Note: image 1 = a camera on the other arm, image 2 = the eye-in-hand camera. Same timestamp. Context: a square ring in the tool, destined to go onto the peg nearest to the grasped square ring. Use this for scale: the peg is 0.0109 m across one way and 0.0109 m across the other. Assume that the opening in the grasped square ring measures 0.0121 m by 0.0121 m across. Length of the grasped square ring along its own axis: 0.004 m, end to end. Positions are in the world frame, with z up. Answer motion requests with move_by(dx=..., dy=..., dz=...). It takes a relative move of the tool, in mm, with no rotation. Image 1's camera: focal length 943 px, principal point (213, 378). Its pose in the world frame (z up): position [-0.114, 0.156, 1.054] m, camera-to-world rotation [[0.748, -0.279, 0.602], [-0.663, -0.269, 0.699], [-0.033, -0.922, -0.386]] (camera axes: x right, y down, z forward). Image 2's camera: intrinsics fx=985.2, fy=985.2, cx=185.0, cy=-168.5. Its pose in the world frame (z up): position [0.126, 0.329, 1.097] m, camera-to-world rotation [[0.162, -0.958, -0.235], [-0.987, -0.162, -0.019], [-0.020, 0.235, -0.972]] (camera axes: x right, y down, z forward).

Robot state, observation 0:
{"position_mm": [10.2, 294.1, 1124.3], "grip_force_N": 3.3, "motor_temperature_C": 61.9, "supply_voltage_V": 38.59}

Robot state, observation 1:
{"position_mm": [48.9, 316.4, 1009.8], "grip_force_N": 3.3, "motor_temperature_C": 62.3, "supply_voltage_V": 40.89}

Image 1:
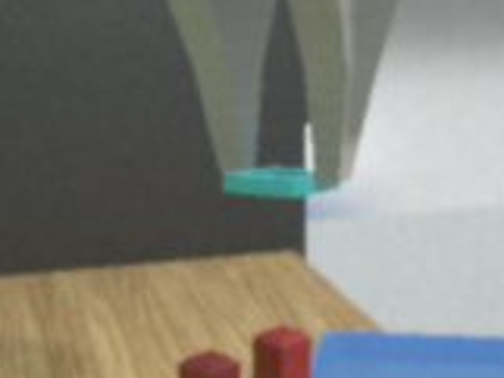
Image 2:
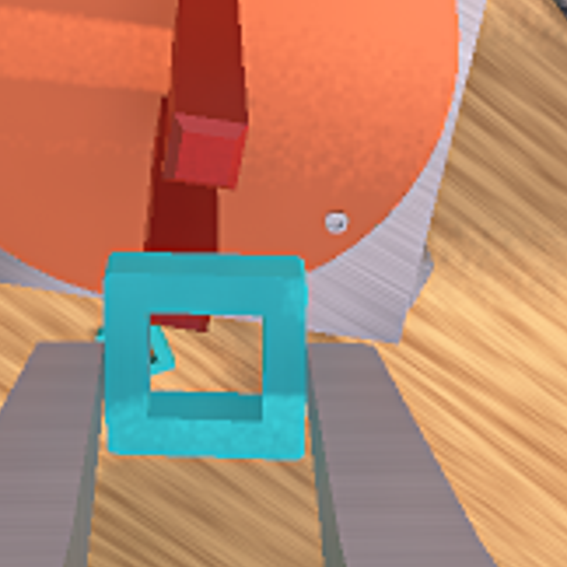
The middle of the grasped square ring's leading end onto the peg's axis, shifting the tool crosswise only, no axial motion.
move_by(dx=-0.6, dy=0.0, dz=0.0)
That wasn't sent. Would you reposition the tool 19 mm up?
move_by(dx=0.0, dy=0.0, dz=19.0)
